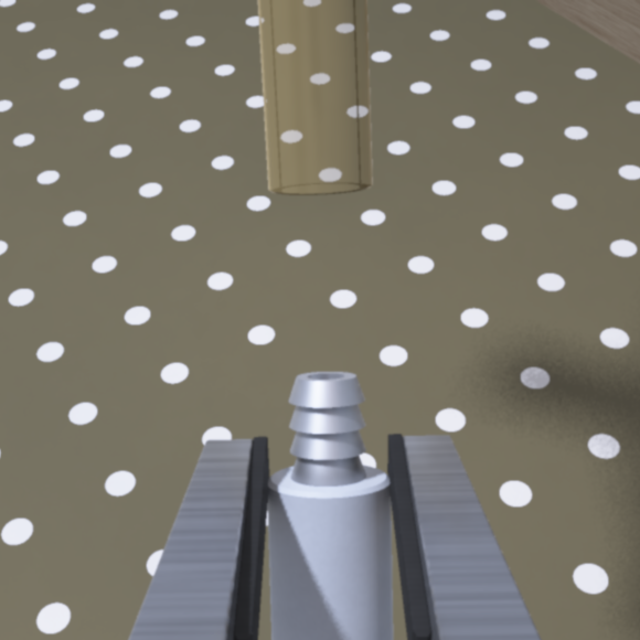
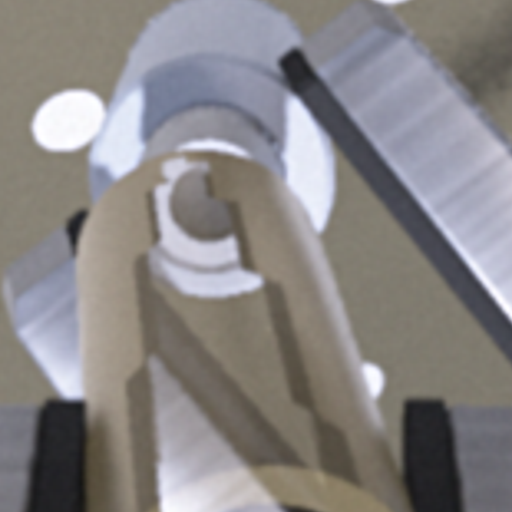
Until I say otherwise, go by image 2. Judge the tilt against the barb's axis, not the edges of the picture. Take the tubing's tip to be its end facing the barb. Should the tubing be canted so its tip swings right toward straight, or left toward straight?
Right
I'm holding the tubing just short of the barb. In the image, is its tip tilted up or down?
Up
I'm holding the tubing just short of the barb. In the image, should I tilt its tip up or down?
Down
